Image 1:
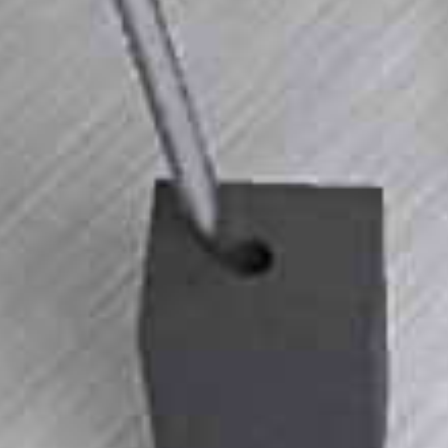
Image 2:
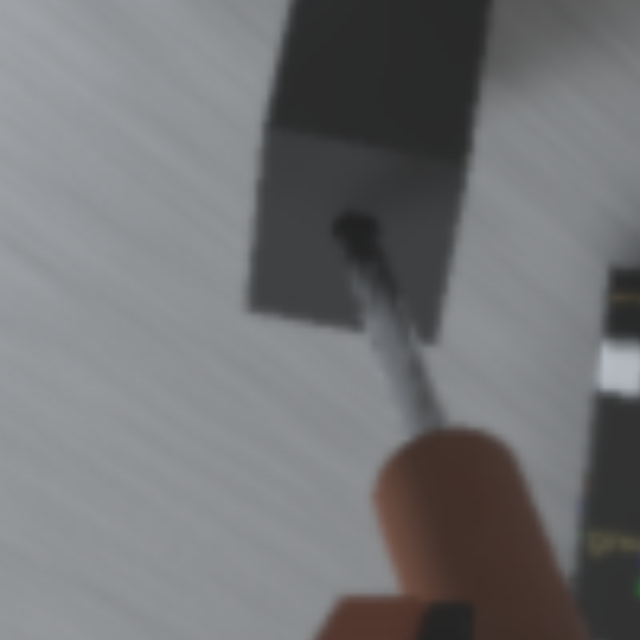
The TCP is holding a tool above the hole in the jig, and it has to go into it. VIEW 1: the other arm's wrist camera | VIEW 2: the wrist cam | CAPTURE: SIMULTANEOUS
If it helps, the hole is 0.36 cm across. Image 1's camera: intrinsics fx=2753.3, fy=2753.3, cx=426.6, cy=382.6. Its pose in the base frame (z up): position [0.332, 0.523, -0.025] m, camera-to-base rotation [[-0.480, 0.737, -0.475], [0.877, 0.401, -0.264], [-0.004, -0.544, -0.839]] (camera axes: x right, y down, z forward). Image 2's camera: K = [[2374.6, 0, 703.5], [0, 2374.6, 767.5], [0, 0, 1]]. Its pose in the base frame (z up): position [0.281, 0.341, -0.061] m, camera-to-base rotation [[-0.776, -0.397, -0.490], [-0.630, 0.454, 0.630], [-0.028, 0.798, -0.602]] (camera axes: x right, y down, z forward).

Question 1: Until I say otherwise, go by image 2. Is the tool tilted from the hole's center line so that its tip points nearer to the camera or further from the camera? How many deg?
further, 14 degrees

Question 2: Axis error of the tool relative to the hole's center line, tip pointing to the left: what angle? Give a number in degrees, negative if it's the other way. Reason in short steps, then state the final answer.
Tip at (347, 211)
30 mm back along its center line: (431, 443)
If it were straight, that would be at (293, 511)
The difference has a component of 122.3 px to the right
At about 15.53 px/mm, that's 122.3 / 15.53 = 7.9 mm
Its rear end leans asin(7.9 / 30) = 15° that way, so its tip points to the left
Answer: 15

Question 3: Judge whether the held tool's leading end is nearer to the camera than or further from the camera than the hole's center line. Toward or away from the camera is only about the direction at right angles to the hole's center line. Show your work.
Image 2: tip at (347, 211), hole at (357, 232)
Image 1: tip at (223, 264), hole at (249, 257)
Let g be the gap along the axis, d the offset away from image 2's camera, and s the offset to the right in image 2
s ≈ -0.9 mm
In image 2 it looks -1.3 mm out along the axis: 0.66 g + 0.75 d = -1.3
In image 1 it looks -2.0 mm across the axis (right is positive): 0.98 d + 0.19 s = -2.0
Solving: g = 0.2 mm, d = -1.9 mm
Answer: nearer
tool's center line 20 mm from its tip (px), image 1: (152, 52)
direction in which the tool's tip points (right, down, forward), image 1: [0.21, 0.74, 0.64]
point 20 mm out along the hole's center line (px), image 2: (323, 423)
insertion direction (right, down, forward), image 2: [0.03, -0.80, 0.60]
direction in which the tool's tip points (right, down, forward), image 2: [-0.28, -0.66, 0.69]
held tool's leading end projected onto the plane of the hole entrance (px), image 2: (347, 209)
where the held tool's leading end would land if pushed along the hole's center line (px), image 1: (223, 266)

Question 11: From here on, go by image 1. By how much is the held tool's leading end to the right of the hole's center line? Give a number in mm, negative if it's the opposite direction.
-2.1
